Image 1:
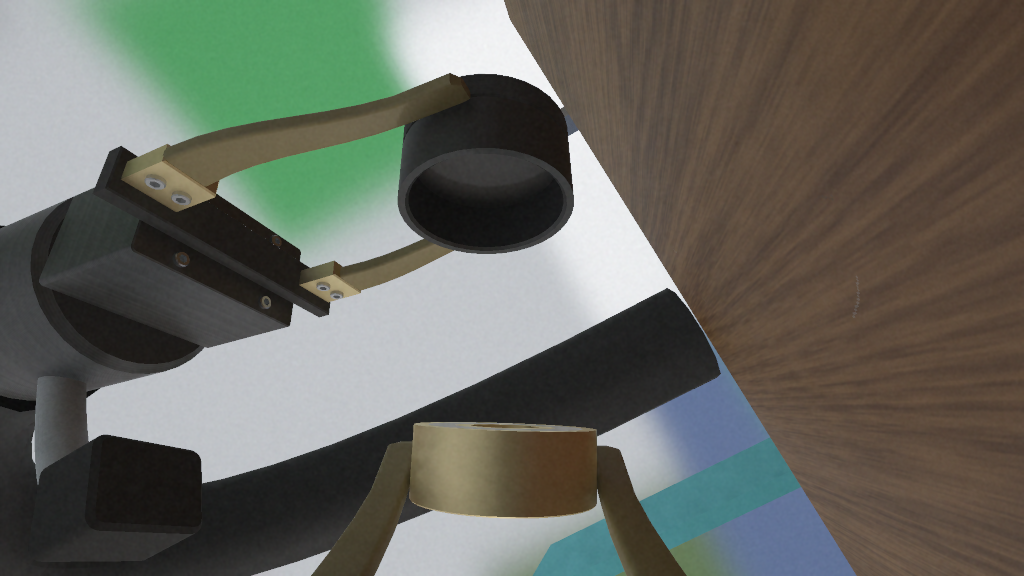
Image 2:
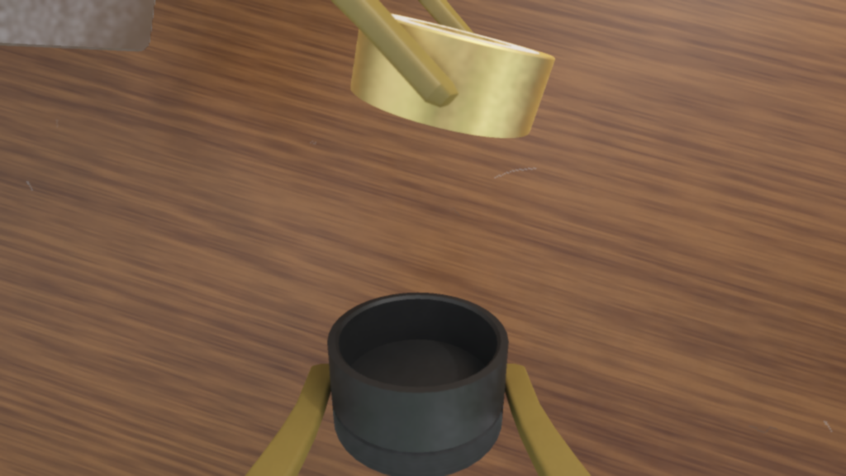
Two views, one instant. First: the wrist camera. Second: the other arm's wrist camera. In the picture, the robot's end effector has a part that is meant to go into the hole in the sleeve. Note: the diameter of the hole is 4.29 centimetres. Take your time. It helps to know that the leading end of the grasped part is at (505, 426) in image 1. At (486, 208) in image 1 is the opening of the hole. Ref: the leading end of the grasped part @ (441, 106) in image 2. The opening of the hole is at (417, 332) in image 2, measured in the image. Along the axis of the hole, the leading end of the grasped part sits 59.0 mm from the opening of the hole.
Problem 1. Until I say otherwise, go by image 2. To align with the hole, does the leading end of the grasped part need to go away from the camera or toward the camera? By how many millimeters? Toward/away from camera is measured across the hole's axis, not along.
2.4 mm toward
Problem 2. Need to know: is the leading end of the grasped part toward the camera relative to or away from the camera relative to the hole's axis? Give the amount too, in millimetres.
2.4 mm away
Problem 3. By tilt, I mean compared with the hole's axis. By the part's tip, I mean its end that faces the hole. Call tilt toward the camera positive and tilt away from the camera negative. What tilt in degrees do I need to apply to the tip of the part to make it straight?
+8°
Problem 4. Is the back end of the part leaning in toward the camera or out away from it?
toward
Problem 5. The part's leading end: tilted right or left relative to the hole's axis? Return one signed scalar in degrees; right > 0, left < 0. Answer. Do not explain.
-13
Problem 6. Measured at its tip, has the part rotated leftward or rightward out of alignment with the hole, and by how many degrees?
Leftward, 13°
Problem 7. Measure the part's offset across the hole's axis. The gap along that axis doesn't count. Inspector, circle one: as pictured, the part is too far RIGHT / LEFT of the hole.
Right
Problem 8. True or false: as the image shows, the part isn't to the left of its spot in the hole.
True
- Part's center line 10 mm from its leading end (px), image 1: (503, 471)
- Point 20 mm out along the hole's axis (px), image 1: (486, 271)
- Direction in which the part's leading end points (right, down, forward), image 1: [0.03, -0.98, 0.21]
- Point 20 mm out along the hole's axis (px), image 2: (417, 265)
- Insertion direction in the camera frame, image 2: [0.00, 0.94, 0.34]
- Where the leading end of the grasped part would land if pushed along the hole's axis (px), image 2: (437, 328)
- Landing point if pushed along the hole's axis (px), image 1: (501, 217)
